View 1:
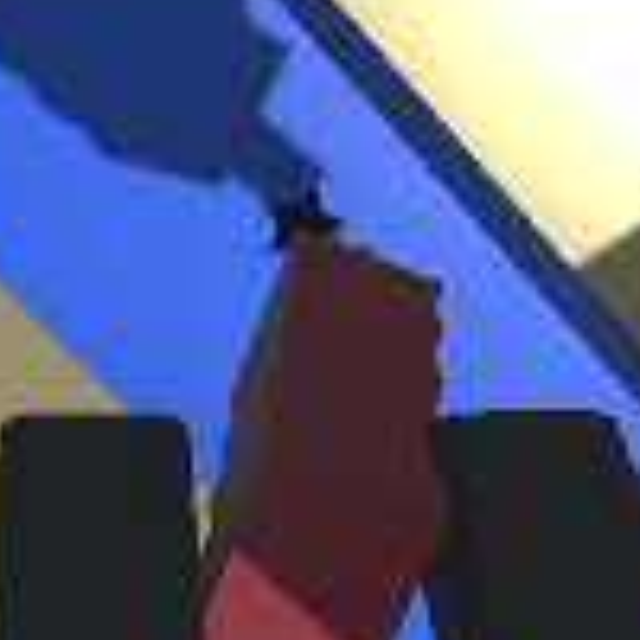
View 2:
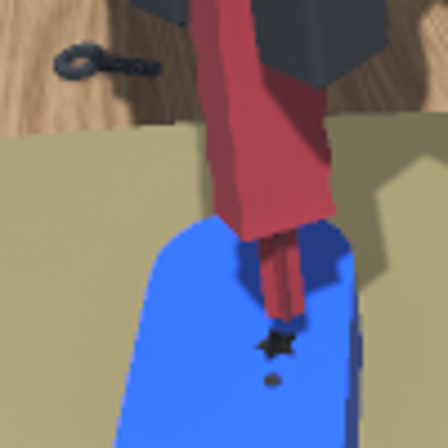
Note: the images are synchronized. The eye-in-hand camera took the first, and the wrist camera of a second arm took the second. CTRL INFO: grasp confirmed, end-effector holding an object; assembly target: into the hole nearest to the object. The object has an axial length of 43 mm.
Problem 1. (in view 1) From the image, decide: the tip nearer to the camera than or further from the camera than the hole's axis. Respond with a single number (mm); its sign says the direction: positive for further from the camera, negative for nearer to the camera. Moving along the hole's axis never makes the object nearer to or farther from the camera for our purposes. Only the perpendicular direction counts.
-0.2
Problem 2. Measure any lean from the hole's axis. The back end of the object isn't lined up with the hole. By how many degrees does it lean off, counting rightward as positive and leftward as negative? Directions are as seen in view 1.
-6°
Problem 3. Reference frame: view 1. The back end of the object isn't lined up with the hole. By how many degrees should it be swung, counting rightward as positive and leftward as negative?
+6°
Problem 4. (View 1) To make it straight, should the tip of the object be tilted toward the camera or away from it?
The tip should be tilted 11° toward the camera.
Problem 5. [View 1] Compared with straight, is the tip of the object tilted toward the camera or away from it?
The tip is tilted 11° away from the camera.
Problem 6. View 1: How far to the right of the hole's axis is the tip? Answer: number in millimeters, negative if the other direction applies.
+1.9
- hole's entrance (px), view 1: [303, 226]
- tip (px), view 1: [342, 265]
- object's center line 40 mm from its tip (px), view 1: [311, 572]
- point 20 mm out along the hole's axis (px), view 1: [336, 403]
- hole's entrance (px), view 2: [276, 344]
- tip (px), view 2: [285, 312]
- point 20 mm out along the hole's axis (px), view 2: [252, 211]
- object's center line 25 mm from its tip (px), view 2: [262, 102]
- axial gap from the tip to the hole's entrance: 5.9 mm
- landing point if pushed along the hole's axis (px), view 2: [291, 349]
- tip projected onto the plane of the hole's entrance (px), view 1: [332, 218]
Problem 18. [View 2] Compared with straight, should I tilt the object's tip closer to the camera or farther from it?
Farther from the camera.
